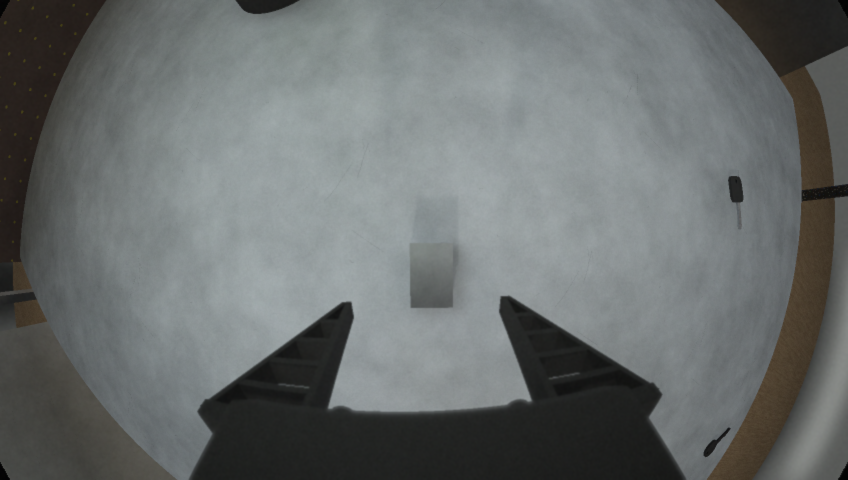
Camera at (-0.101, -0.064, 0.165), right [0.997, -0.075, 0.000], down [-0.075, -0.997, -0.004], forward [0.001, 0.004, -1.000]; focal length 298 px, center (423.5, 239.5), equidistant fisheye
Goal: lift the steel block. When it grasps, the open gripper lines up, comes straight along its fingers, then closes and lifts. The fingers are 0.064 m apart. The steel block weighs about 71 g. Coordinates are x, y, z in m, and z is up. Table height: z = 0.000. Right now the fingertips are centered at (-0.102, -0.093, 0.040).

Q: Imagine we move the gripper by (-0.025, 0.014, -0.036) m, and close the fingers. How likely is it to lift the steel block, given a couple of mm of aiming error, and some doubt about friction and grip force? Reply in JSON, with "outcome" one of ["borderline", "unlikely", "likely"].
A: {"outcome": "unlikely"}

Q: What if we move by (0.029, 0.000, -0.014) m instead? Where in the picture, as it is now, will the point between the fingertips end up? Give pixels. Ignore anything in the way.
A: (485, 296)

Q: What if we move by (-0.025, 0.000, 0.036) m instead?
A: (348, 337)

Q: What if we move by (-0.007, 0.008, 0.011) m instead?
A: (407, 295)
